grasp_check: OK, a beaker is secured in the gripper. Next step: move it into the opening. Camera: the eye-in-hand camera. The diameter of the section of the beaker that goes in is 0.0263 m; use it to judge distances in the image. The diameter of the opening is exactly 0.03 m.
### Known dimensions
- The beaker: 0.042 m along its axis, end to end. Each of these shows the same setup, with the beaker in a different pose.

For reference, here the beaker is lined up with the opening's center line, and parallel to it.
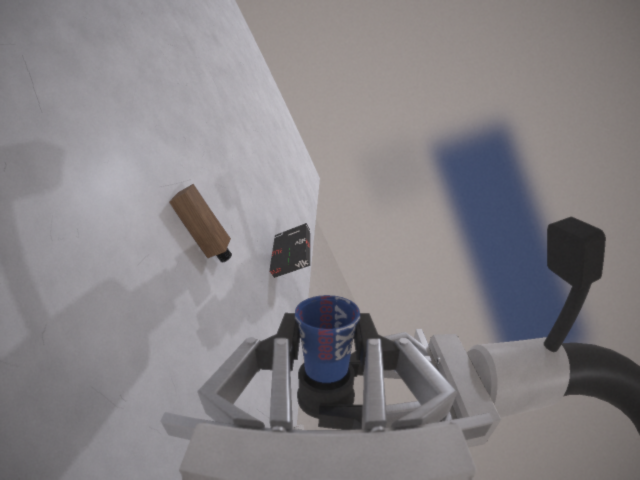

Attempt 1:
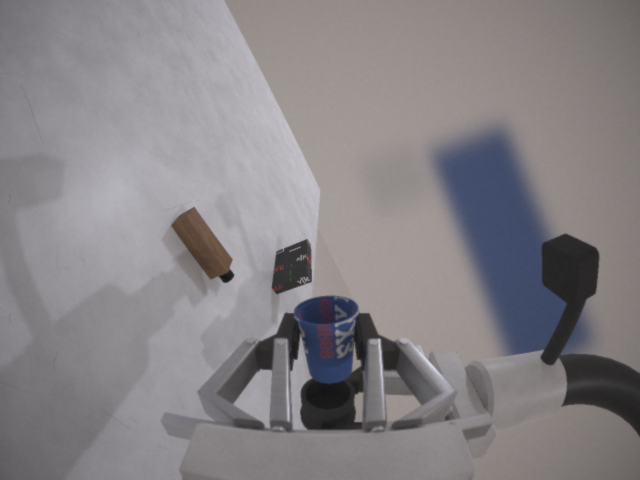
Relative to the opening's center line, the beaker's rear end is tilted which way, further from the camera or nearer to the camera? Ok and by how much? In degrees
3° further
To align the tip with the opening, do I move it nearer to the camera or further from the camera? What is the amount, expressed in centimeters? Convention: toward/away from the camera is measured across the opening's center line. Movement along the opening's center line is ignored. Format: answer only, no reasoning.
0.07 cm further
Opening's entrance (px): (327, 392)

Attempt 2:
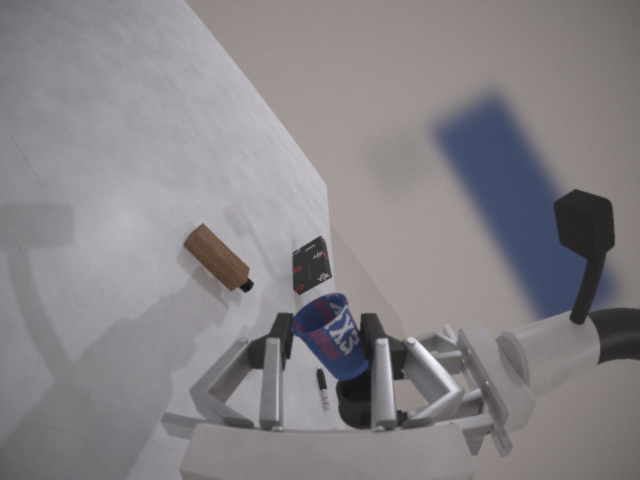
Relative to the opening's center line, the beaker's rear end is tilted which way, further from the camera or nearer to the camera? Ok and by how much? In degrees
2° further
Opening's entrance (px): (362, 385)

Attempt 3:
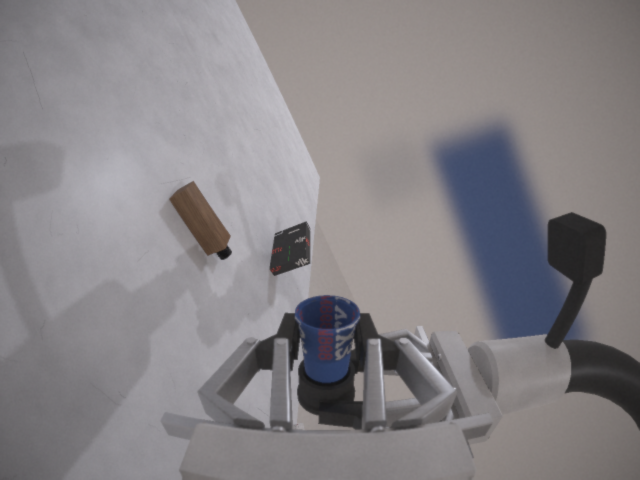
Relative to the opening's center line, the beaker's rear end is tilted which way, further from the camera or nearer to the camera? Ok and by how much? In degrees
0°
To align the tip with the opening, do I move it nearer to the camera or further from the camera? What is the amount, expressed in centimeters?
0.04 cm further
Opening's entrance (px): (326, 369)

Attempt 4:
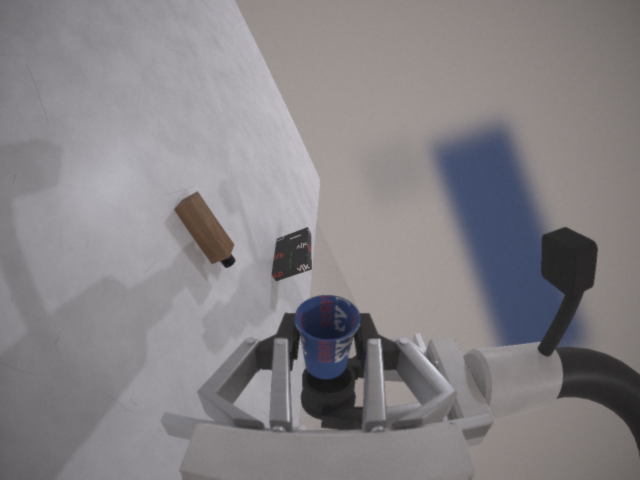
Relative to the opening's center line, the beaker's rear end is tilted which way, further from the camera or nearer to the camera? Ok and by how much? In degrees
12° nearer
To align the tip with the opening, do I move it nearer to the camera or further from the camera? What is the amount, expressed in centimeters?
0.06 cm nearer
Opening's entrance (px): (328, 376)

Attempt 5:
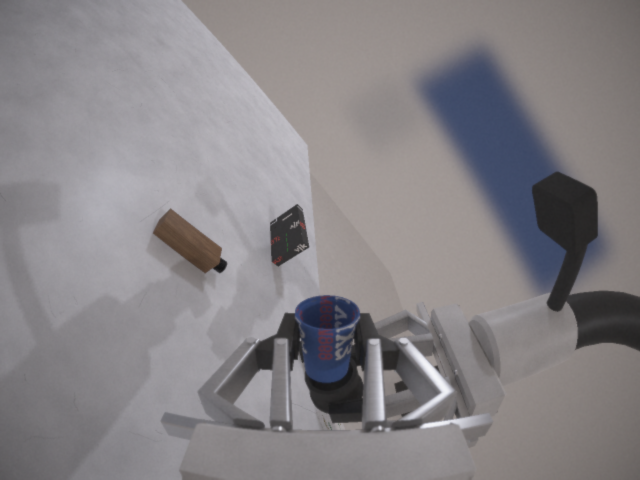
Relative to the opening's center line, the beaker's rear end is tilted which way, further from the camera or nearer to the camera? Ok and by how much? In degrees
5° further
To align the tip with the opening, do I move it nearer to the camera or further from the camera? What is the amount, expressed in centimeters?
0.54 cm further
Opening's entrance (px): (330, 372)

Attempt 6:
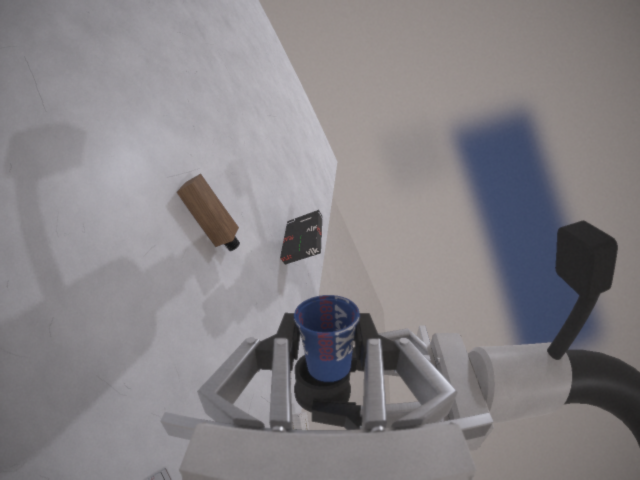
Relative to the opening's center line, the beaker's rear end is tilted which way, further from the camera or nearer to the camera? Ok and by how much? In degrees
0°
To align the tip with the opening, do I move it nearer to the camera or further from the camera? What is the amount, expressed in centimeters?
0.08 cm further
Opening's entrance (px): (322, 368)

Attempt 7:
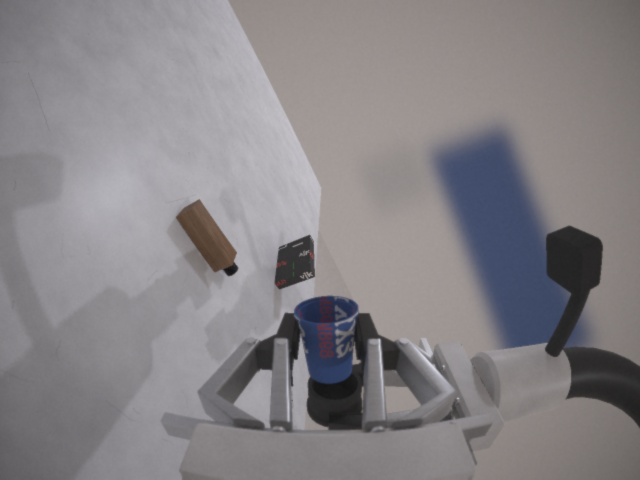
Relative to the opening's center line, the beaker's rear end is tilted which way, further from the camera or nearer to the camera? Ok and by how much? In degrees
4° further
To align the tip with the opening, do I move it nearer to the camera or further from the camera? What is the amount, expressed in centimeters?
0.40 cm further
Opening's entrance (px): (335, 383)
